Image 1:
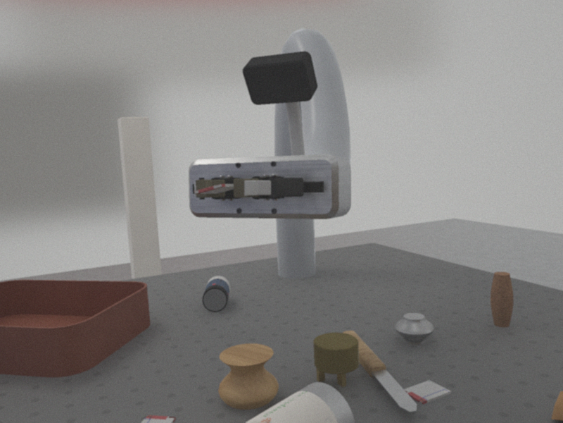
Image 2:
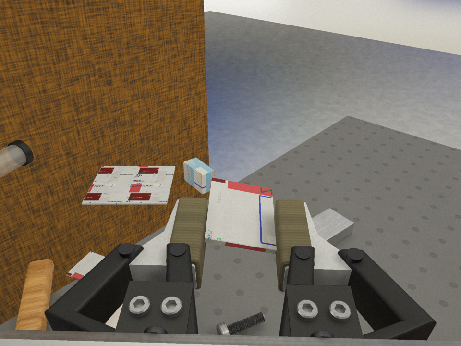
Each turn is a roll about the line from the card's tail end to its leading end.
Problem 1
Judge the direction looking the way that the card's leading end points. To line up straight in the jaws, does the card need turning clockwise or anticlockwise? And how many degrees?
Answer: Anticlockwise, 12°
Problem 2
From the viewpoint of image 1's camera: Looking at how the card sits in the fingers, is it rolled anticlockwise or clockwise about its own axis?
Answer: Anticlockwise
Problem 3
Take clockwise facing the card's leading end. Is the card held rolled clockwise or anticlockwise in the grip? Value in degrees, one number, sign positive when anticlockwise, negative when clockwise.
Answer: 12
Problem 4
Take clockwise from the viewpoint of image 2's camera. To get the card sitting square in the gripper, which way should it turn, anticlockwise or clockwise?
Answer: Anticlockwise
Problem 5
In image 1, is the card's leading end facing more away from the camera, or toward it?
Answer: Toward
